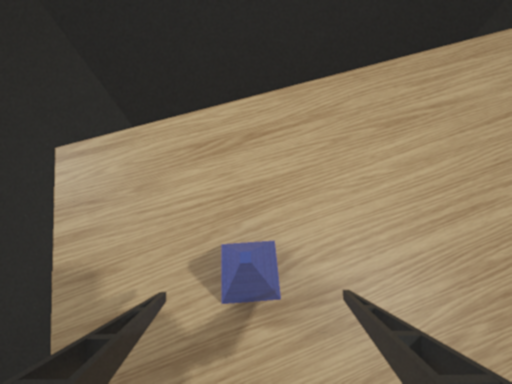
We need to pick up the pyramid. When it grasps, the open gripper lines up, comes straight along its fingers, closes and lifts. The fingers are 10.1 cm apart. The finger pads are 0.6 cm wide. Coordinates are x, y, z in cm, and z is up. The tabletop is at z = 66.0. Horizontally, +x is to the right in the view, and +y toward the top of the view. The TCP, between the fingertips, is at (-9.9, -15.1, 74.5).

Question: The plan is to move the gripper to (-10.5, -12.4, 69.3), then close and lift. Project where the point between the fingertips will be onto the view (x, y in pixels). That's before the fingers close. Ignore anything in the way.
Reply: (248, 259)

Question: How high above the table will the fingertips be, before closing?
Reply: 3.3 cm

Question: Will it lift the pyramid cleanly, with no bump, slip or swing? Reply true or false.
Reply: true
